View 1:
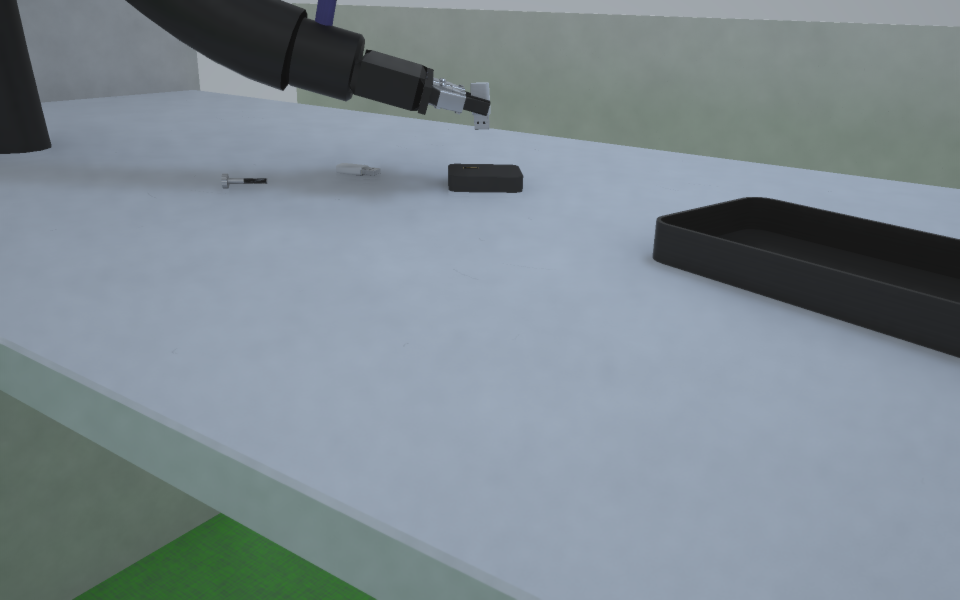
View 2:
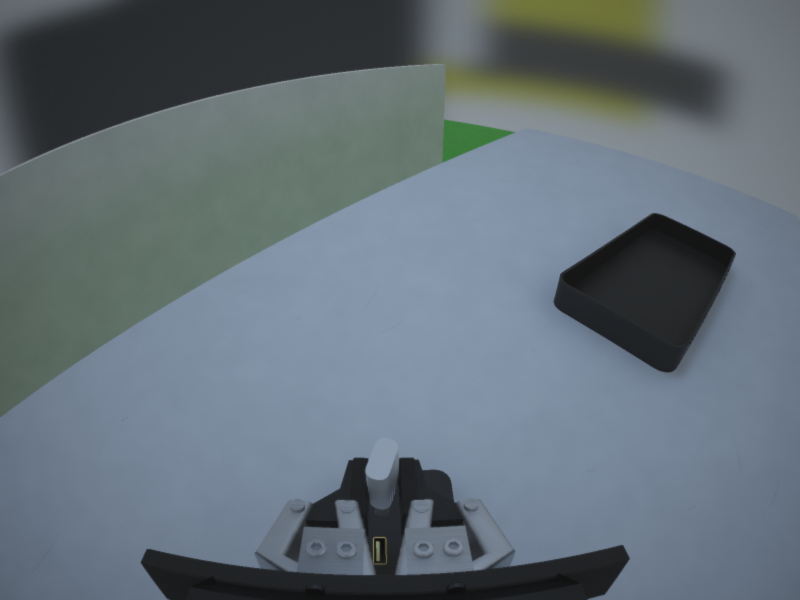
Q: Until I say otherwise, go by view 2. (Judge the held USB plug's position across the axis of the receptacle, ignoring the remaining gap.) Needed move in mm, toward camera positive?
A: 8.3 mm
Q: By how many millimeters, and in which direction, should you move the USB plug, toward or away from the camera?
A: 8.3 mm toward the camera
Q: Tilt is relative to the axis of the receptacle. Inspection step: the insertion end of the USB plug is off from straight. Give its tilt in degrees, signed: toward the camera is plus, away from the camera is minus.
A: -5°
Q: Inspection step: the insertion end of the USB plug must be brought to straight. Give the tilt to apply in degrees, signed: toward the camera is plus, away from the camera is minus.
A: 5°
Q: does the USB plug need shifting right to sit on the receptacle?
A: no
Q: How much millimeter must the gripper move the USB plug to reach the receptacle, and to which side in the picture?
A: 4.2 mm to the left
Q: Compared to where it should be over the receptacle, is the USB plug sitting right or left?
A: right
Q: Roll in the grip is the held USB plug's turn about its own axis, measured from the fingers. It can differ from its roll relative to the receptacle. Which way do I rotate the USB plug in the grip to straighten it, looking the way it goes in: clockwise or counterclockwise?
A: counterclockwise
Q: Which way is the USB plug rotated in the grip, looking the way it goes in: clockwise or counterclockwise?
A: clockwise
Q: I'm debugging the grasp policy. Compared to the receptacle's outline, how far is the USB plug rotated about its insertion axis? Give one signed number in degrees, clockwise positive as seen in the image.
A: 19°
